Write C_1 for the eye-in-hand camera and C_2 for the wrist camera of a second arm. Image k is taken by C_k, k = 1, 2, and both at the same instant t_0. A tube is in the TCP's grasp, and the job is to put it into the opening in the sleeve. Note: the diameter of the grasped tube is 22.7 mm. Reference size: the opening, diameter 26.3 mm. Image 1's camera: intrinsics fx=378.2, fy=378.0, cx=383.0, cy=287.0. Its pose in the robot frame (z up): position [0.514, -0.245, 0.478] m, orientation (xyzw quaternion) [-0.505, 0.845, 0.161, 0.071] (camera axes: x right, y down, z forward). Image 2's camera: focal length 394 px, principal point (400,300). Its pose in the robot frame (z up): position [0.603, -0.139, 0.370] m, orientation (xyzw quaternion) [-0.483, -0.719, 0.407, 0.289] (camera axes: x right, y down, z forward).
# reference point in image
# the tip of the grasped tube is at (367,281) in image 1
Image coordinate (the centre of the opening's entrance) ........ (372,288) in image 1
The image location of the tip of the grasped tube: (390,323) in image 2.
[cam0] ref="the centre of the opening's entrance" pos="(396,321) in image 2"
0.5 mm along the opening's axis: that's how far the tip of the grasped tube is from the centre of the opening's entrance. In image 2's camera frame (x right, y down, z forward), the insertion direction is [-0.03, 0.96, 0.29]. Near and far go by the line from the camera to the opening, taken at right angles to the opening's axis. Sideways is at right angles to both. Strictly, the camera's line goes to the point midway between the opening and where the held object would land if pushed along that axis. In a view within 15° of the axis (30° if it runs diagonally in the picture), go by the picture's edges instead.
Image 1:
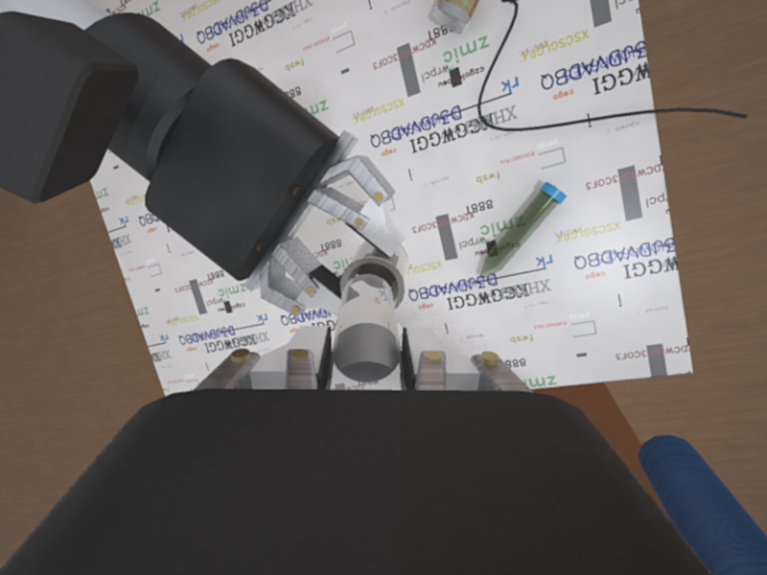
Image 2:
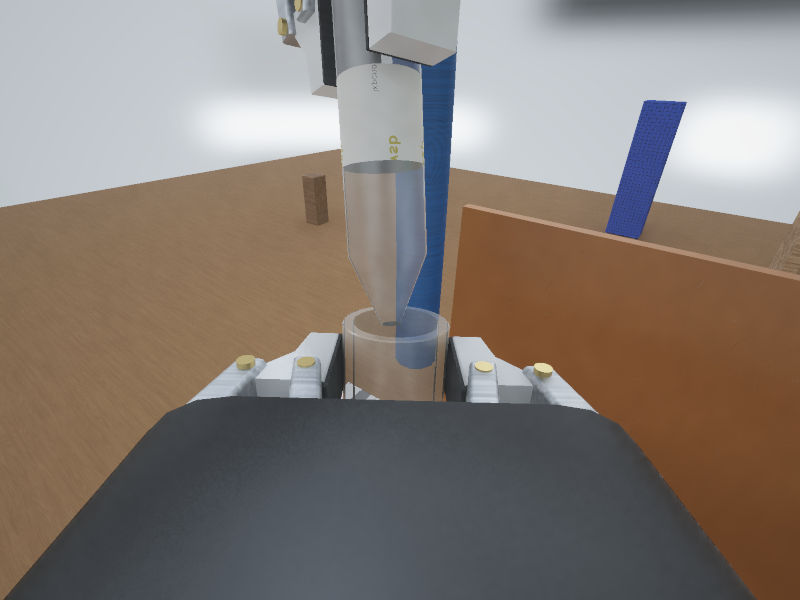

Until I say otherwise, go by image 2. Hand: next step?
Tilt the tube's rear end 4° to the right and 7° nearer to the camera, pivoting on its tip. Shift the tube 1.5 mm to the right and 3.8 mm further from the camera. Then guide it straight in.
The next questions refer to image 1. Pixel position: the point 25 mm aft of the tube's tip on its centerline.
(367,302)
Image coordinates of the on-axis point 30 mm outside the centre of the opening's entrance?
(362,313)
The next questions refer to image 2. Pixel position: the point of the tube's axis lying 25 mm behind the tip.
(386,238)
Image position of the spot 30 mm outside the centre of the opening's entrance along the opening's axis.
(399,222)
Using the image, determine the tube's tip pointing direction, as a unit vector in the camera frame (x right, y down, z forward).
[0.04, 0.98, 0.17]
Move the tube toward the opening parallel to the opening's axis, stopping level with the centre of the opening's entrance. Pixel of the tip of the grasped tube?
(390,325)
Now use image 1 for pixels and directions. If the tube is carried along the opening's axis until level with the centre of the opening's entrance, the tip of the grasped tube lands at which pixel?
(367,281)
